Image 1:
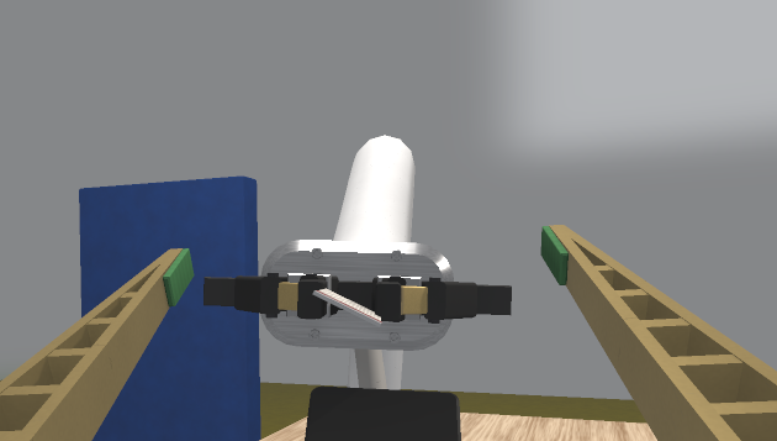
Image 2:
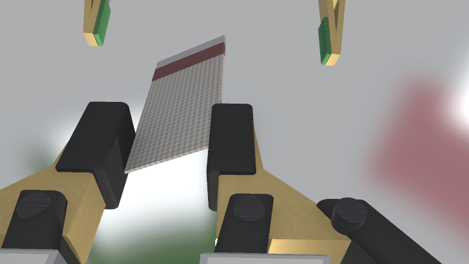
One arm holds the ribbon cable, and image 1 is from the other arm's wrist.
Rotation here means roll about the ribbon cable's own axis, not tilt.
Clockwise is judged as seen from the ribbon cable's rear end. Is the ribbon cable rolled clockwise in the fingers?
no
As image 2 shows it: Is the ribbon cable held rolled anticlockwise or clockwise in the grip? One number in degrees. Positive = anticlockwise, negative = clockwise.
24
